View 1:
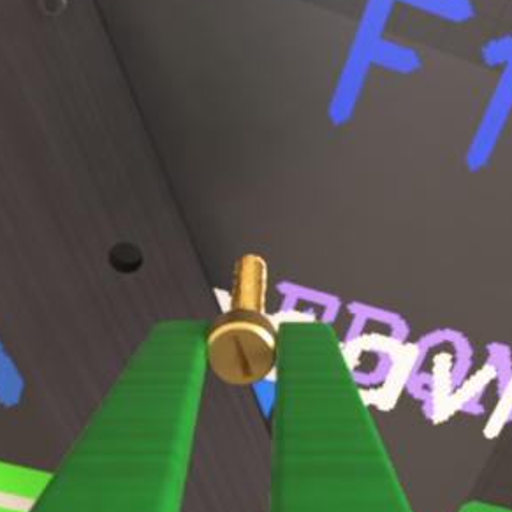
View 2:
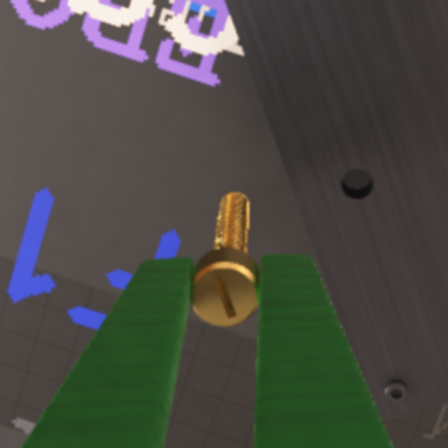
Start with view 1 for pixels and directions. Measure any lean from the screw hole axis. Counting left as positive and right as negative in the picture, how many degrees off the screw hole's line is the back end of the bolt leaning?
4°
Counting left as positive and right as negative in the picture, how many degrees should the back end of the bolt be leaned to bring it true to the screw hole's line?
-4°
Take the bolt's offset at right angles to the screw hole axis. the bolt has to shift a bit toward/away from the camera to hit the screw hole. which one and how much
away, 3.2 mm
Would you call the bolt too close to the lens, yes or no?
Yes
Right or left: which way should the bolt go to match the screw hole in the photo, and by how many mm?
Left, 20.3 mm
